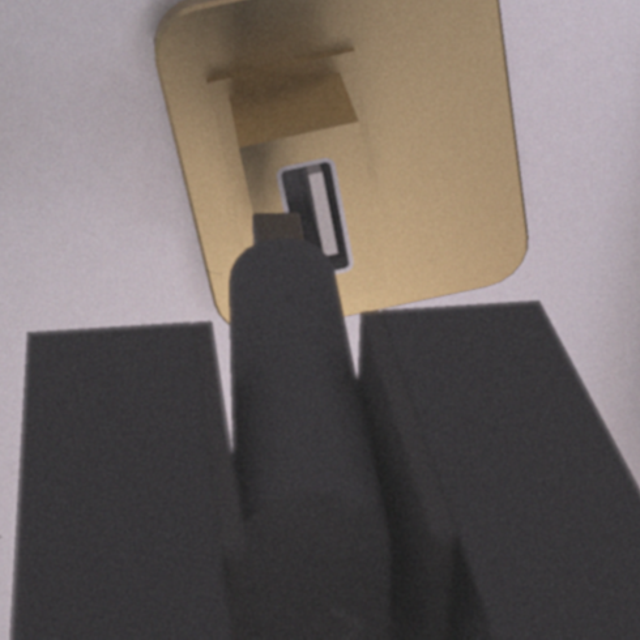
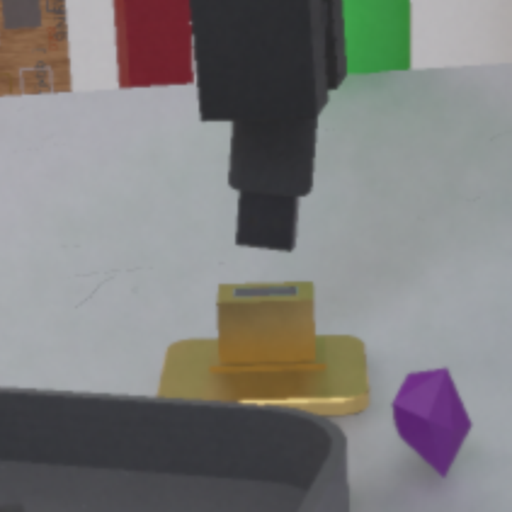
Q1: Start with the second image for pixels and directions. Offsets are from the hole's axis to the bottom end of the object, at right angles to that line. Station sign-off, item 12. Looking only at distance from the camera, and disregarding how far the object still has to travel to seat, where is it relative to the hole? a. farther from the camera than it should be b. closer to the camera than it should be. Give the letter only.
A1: a

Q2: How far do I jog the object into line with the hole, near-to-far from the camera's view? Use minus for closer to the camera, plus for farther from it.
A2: -5.0 mm

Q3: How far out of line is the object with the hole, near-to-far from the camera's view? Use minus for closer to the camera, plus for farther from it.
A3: +5.0 mm

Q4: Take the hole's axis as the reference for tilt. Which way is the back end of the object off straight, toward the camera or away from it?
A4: Away from the camera, by 2.1°.

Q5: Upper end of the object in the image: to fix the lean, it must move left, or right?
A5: left

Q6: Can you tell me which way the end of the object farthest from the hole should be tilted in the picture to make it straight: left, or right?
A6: Left

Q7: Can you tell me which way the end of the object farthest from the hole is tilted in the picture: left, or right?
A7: Right
